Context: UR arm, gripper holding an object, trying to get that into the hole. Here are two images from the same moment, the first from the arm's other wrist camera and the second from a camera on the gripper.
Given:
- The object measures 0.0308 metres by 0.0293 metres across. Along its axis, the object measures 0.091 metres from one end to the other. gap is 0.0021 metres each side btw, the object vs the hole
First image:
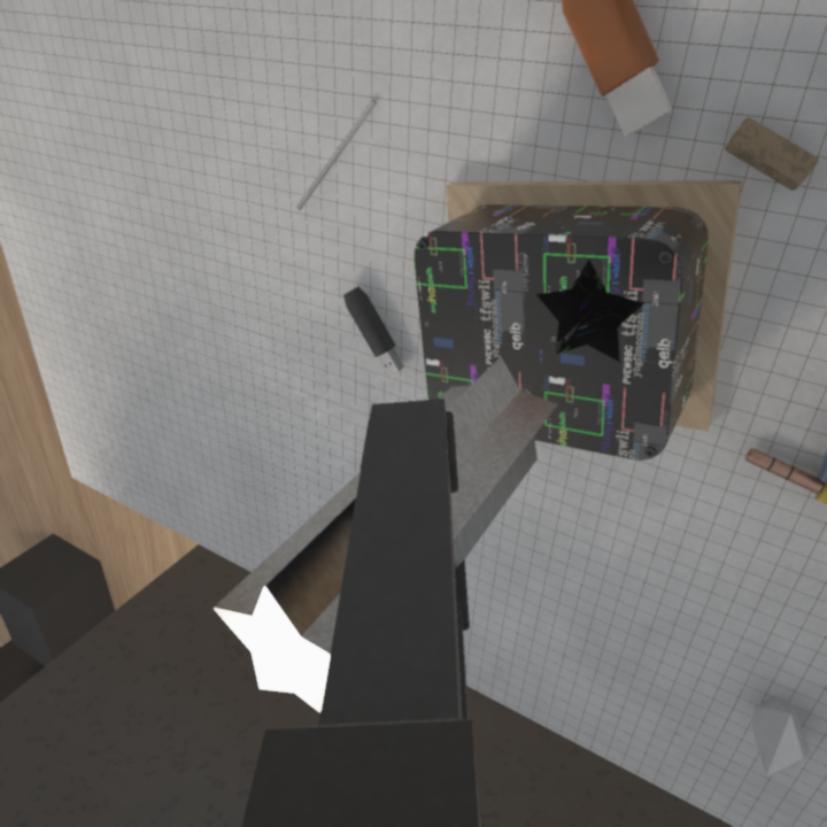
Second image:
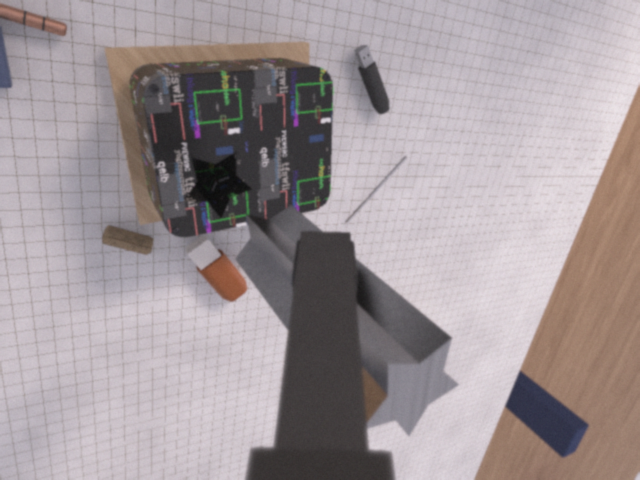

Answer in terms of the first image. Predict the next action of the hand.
It's lined up and straight, so guide it straight in.
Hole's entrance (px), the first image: [587, 315]
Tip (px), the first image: [503, 411]
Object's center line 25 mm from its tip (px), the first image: [461, 458]
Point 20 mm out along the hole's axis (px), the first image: [568, 336]
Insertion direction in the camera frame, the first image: [0.51, -0.45, 0.73]
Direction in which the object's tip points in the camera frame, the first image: [0.51, -0.46, 0.73]
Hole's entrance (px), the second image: [217, 184]
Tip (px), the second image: [270, 239]
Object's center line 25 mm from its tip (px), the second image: [297, 267]
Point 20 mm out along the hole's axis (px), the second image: [229, 197]
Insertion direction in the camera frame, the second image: [-0.47, -0.42, 0.77]
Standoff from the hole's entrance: 72.4 mm
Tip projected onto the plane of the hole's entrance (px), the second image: [217, 182]
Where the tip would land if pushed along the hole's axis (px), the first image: [587, 318]
